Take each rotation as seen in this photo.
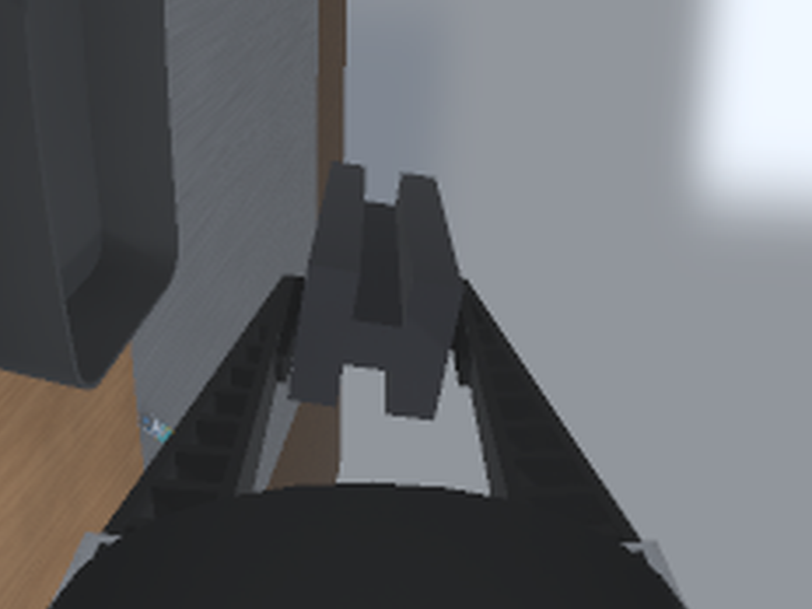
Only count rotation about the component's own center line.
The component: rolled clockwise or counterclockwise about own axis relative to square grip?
clockwise
